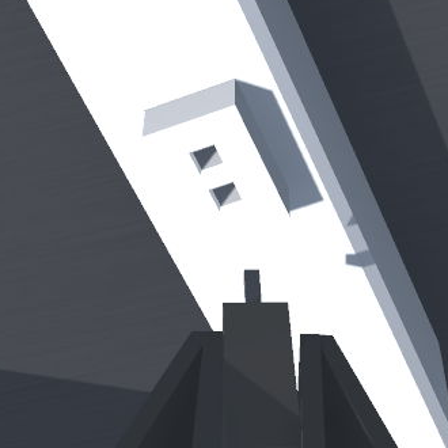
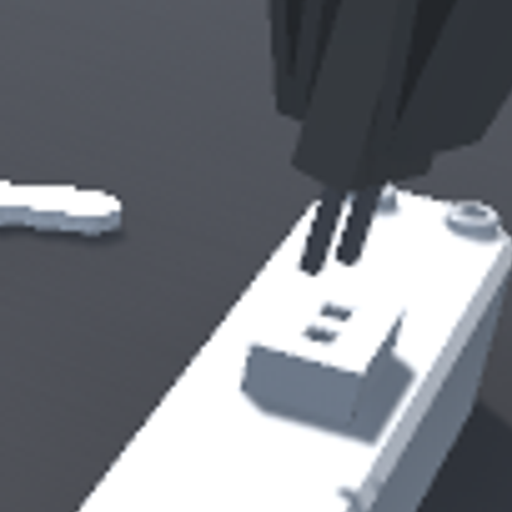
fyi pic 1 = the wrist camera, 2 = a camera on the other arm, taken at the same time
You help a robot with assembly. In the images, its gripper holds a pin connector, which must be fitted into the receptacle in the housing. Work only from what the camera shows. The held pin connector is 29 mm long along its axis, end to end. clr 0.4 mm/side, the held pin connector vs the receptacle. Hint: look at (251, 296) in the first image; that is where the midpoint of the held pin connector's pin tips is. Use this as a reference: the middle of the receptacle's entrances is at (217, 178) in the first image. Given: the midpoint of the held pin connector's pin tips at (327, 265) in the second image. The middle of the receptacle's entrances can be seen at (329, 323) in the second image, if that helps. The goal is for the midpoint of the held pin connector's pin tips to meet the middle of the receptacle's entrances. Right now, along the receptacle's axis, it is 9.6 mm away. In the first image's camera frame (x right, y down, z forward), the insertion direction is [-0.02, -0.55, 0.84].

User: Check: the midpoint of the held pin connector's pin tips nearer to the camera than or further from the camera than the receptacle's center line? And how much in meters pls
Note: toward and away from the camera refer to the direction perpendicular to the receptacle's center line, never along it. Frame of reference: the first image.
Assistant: 0.0078 m further
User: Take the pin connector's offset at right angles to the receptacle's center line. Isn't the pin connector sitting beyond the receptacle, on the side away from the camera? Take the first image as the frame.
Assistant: Yes
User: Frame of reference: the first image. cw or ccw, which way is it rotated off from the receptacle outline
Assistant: cw
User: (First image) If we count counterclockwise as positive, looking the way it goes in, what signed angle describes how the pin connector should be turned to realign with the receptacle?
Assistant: 23°
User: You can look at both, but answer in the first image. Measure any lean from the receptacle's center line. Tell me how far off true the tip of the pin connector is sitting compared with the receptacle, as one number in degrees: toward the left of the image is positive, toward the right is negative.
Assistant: 2°
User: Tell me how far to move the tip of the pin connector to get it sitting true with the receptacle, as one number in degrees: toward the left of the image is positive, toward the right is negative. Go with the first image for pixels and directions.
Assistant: -2°
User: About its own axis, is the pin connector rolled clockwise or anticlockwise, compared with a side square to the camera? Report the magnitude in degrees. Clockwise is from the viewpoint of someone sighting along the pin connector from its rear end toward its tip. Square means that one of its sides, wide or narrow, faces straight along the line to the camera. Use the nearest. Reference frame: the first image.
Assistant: 4° clockwise
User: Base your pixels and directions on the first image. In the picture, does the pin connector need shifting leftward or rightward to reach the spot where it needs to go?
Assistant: It needs shifting leftward.
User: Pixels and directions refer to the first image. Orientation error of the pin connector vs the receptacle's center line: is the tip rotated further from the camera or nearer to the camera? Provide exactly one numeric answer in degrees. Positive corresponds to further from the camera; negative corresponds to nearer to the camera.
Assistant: 6
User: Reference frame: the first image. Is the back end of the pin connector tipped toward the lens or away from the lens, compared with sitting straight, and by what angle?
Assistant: Toward the lens, 6°
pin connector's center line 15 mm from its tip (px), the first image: (256, 391)
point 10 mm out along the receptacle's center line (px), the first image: (216, 237)
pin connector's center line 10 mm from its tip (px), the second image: (363, 157)
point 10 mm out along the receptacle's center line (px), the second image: (353, 223)
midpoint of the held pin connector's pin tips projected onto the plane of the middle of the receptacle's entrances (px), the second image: (304, 363)
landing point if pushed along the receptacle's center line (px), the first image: (250, 238)
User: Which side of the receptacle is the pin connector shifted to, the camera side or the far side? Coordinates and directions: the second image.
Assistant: The camera side, 8.5 mm.
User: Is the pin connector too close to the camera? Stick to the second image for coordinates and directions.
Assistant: Yes.
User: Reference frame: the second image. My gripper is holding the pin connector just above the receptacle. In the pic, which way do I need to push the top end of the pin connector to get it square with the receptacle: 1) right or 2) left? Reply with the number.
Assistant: 2
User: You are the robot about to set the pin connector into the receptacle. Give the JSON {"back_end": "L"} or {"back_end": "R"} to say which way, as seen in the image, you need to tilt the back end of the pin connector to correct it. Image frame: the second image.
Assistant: {"back_end": "L"}
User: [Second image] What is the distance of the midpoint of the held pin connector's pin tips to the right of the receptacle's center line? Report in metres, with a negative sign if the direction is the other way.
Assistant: -0.0013
